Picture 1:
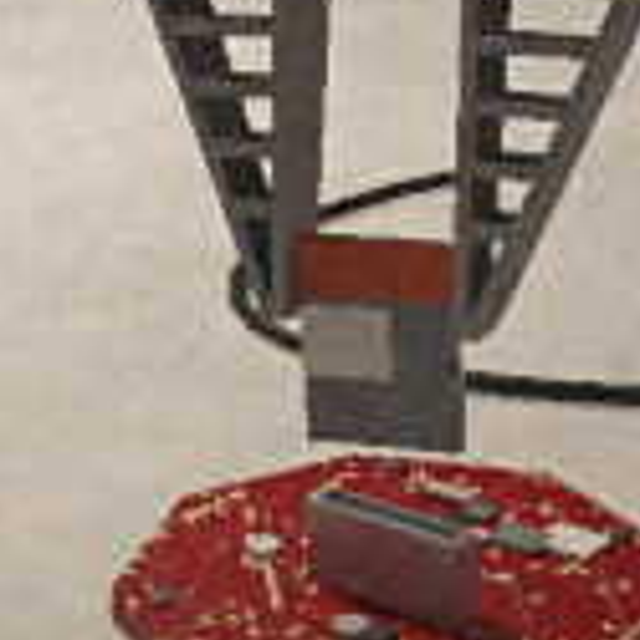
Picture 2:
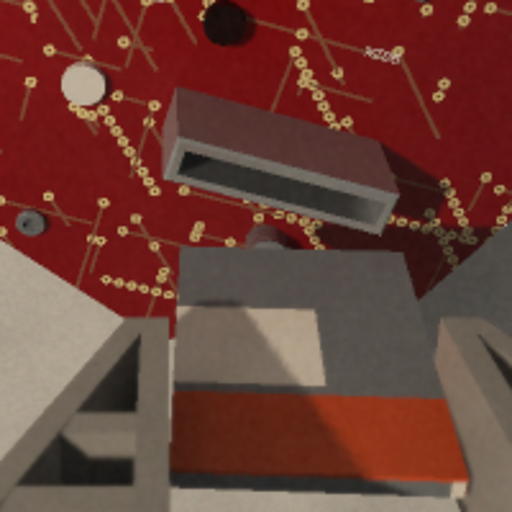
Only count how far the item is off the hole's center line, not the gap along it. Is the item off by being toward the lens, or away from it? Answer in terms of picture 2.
Away from the lens, 1.1 mm.
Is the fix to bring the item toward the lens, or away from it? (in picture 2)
Toward the lens, 1.1 mm.
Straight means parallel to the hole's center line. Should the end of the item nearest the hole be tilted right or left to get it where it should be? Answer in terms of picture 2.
left
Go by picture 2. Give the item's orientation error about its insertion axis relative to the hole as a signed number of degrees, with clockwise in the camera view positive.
-16.6°
